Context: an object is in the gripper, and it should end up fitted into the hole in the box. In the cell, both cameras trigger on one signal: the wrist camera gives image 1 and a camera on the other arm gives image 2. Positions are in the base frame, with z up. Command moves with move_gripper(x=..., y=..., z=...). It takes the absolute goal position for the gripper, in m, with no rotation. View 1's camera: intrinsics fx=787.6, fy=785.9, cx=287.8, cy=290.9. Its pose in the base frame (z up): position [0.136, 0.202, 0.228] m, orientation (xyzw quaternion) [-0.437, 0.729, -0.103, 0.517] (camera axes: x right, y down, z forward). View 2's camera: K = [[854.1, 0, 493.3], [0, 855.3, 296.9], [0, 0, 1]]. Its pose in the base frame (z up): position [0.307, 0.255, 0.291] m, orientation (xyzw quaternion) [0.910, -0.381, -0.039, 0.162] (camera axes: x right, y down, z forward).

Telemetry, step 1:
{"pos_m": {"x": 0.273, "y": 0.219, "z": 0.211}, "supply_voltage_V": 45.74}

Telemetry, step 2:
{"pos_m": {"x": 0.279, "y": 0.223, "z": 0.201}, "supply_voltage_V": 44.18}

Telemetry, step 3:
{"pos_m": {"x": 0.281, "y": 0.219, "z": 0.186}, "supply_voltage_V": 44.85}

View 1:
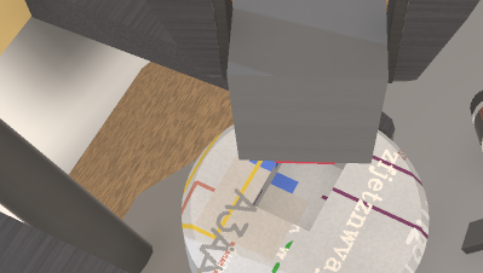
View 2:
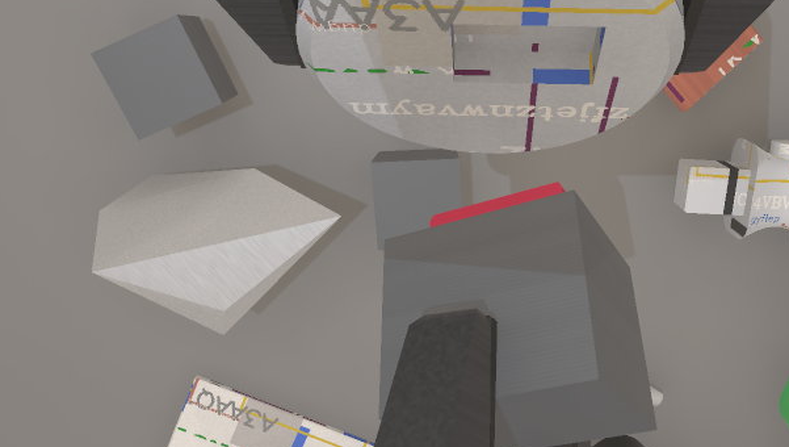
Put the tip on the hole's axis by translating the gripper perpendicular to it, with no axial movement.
move_gripper(x=0.283, y=0.218, z=0.186)

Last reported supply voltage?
44.85 V

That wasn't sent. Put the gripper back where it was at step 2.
move_gripper(x=0.279, y=0.223, z=0.201)
